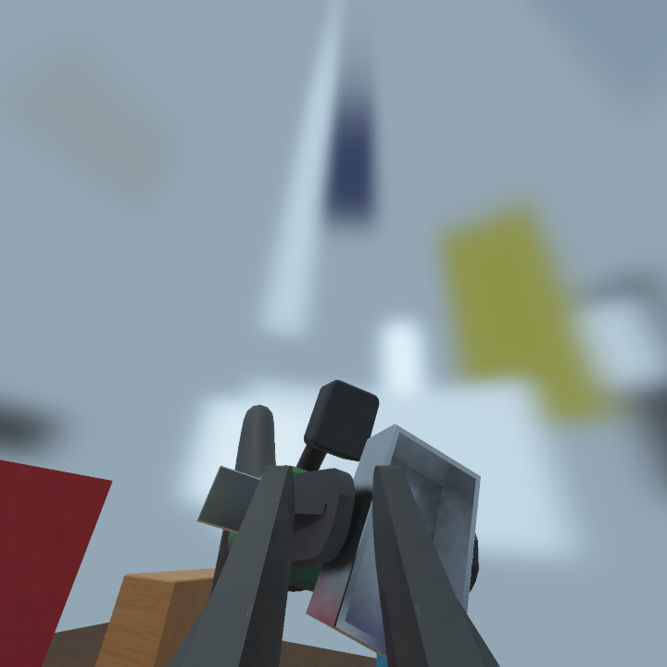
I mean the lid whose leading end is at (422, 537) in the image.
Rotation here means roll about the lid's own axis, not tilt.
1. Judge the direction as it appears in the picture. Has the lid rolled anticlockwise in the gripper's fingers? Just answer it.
no
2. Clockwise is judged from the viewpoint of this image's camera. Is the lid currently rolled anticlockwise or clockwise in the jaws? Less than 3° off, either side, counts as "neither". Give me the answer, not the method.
clockwise
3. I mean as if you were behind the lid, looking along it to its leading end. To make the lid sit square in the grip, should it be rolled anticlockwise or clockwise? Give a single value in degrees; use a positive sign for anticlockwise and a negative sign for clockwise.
-10.5
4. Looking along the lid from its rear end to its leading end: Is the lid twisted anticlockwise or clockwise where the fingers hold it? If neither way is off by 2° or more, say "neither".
anticlockwise
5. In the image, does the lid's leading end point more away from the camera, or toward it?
toward
